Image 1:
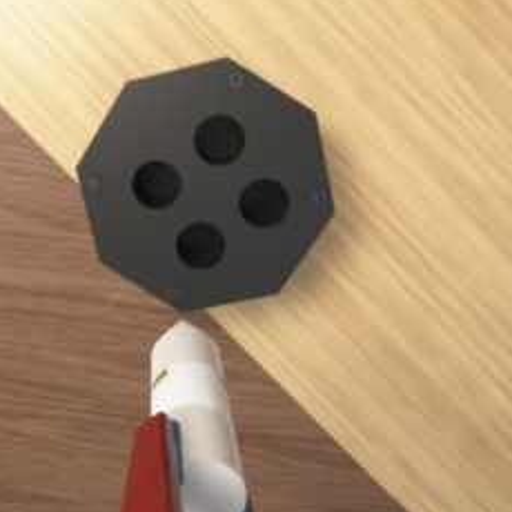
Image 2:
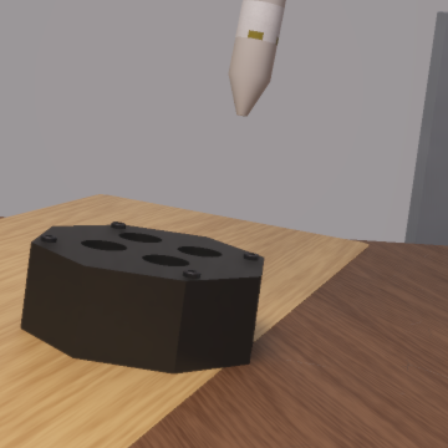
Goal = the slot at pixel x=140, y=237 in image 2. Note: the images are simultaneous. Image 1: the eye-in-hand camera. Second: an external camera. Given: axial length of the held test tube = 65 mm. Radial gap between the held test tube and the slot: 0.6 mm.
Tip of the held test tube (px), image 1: x=183, y=327
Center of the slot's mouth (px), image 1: x=263, y=203
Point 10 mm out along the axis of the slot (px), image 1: x=266, y=208
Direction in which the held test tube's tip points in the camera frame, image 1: [0.00, -0.29, 0.96]
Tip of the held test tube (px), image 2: x=241, y=115
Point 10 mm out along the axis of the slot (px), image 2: x=143, y=215
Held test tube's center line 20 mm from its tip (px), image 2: x=250, y=69
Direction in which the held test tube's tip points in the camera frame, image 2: [-0.19, 0.98, -0.07]
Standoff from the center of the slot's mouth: 60.5 mm
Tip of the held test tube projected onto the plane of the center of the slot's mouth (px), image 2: x=223, y=254
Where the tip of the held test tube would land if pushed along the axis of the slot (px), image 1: x=188, y=267
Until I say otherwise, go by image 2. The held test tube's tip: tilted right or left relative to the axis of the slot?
Left
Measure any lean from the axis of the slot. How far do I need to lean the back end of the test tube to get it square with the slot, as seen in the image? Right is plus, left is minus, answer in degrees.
-4°
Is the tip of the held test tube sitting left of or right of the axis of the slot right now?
Right
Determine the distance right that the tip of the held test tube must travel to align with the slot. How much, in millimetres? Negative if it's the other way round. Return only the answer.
-36.8
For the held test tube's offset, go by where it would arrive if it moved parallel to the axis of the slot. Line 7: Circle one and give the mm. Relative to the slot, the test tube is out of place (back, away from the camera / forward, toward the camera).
Forward, toward the camera, 13.7 mm
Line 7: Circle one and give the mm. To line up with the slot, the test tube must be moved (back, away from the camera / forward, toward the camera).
Back, away from the camera, 13.7 mm
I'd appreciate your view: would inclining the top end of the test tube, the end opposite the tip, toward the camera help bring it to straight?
Yes
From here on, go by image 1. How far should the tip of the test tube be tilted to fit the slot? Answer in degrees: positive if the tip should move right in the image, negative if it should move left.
+5°
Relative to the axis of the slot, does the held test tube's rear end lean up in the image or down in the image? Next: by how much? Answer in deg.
7 degrees down
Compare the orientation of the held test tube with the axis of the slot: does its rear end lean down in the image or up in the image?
Down
